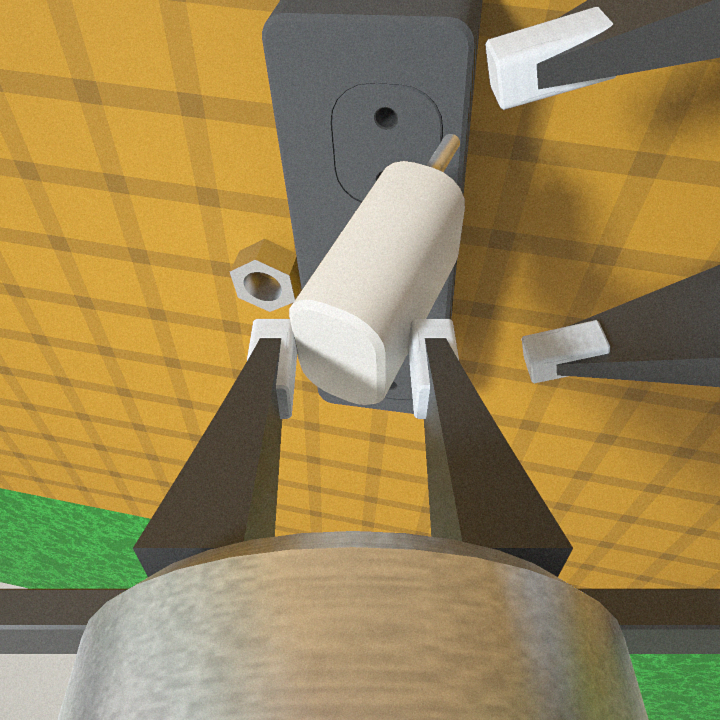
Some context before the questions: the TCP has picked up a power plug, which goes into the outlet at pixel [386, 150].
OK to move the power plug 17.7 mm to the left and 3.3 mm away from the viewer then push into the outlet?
Not yet. Tilt the power plug's back end 14.2 degrees to the right and 8.0 degrees toward the viewer, pivoting on its leading end. Twist it 2.7 degrees anticlockwise, as seen from its back end. Then make that move, and push it straight in.
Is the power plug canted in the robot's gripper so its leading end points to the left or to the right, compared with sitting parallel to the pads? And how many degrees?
right, 26.1 degrees
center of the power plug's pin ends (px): [449, 170]
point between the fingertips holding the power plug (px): [353, 335]
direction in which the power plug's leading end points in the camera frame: [0.44, -0.75, 0.49]
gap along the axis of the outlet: 8.1 mm
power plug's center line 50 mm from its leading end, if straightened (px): [426, 305]
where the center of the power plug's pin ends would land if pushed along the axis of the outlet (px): [452, 153]
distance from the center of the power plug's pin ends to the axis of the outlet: 18.0 mm
